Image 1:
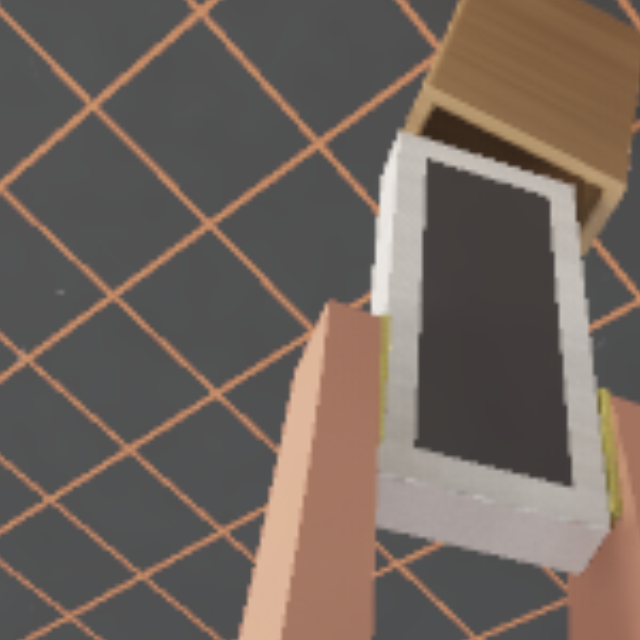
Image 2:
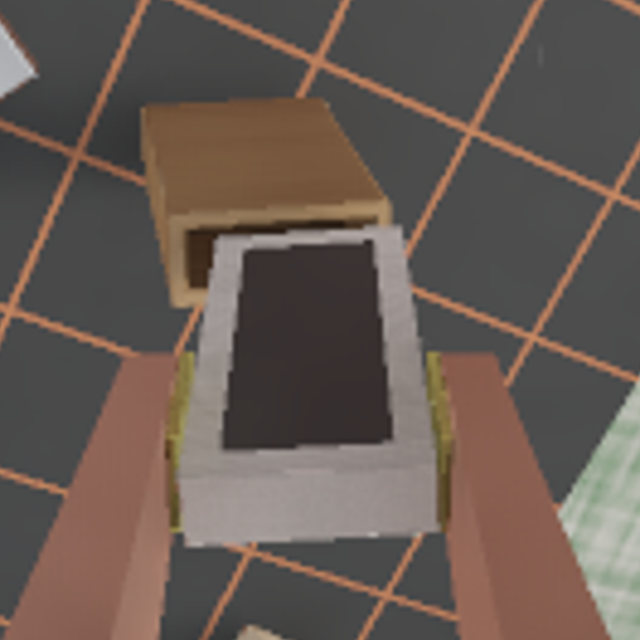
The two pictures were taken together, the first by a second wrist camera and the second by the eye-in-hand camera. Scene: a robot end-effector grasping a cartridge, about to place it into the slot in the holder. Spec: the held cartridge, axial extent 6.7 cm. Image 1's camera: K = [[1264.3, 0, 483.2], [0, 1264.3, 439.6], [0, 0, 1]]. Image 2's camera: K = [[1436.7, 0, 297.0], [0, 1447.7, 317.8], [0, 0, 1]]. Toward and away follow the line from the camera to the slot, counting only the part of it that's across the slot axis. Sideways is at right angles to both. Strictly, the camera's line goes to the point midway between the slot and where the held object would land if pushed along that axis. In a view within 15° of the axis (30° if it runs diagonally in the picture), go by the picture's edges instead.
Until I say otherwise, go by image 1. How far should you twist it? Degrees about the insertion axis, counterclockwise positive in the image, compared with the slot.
-4
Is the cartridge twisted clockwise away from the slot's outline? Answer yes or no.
No
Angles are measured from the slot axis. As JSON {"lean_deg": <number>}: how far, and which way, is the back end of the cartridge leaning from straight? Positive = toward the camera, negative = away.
{"lean_deg": -2}
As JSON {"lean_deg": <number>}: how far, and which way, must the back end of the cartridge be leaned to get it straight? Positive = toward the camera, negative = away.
{"lean_deg": 2}
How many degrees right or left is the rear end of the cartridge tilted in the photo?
10° right.
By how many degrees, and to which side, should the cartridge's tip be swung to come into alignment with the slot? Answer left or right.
10 degrees, right
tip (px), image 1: (477, 181)
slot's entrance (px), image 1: (507, 174)
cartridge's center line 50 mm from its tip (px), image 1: (481, 417)
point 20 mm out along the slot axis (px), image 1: (486, 245)
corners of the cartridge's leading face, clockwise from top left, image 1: (399, 129), (573, 185), (551, 229), (382, 176)
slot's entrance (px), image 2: (281, 254)
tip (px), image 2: (311, 257)
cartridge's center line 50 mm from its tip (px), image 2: (309, 425)
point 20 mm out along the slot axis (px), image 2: (304, 309)
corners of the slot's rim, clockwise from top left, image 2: (186, 230), (374, 218), (373, 277), (188, 290)
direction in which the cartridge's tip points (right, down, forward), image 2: [0.01, -0.42, 0.91]
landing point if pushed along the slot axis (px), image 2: (306, 247)
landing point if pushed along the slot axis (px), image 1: (482, 168)
